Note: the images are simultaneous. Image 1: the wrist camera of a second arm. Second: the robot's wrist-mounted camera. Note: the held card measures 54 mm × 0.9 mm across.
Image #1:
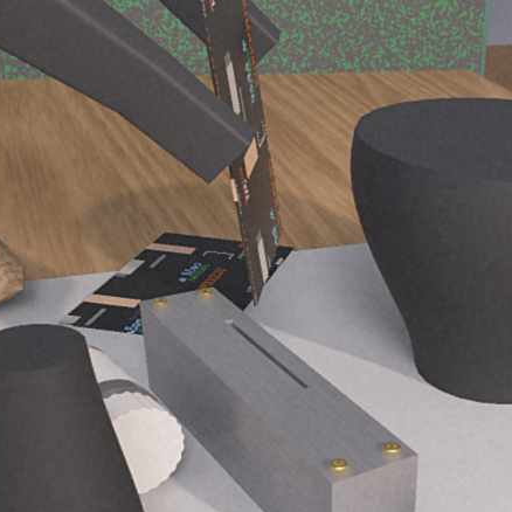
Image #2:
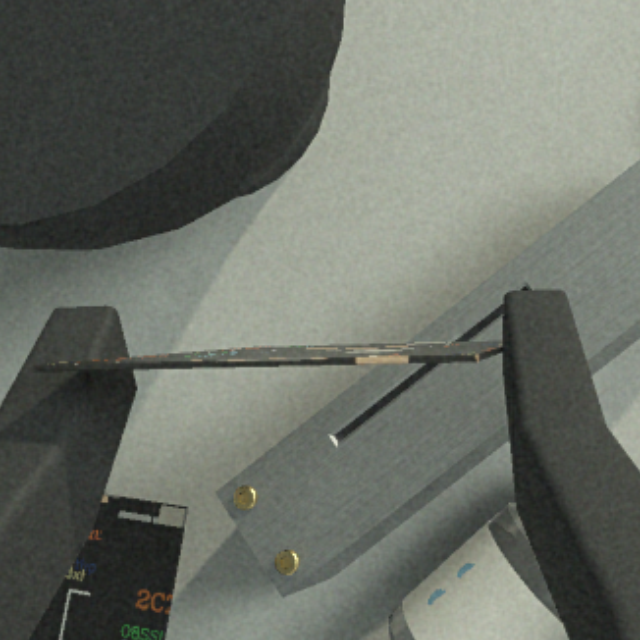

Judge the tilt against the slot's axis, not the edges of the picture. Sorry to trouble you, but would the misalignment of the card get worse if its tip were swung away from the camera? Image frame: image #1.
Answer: Yes
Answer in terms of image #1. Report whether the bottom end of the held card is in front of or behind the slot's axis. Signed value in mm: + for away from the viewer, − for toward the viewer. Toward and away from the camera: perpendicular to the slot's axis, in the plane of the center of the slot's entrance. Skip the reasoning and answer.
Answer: 1.8
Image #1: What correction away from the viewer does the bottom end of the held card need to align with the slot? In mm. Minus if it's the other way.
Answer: -1.8
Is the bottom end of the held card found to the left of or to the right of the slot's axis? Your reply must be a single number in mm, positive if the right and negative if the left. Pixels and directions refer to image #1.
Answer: 2.0
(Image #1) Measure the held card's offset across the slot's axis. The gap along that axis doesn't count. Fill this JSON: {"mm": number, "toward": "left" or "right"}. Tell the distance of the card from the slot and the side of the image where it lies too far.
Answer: {"mm": 2.0, "toward": "right"}
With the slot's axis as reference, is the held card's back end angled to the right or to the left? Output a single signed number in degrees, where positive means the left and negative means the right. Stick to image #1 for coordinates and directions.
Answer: 7
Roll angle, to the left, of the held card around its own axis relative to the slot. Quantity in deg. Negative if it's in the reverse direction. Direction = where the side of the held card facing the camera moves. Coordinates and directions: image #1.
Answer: 36
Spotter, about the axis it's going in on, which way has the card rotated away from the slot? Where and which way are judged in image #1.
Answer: Clockwise
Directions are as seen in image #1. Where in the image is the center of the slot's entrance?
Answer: x=266, y=351
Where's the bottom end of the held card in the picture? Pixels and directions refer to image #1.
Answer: x=269, y=266
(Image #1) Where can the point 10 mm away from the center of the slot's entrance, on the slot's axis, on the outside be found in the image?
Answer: x=265, y=324
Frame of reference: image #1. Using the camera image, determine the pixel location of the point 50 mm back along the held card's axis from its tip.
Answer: x=242, y=106
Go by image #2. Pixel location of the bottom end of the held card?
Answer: x=387, y=345
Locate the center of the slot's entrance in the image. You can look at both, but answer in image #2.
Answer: x=431, y=364
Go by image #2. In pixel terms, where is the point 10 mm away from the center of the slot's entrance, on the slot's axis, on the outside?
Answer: x=420, y=360
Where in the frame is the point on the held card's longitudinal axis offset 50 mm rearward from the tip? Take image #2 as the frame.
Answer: x=325, y=353
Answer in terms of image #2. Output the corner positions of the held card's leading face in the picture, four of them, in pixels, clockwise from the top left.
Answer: x=262, y=346, x=516, y=340, x=516, y=344, x=262, y=351
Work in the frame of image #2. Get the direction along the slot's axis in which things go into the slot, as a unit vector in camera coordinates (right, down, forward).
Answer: [0.17, 0.19, 0.97]
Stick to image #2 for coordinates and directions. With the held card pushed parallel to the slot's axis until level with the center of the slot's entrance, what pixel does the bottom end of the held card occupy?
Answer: x=421, y=356
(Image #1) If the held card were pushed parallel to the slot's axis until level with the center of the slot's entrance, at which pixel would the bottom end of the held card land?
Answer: x=272, y=349
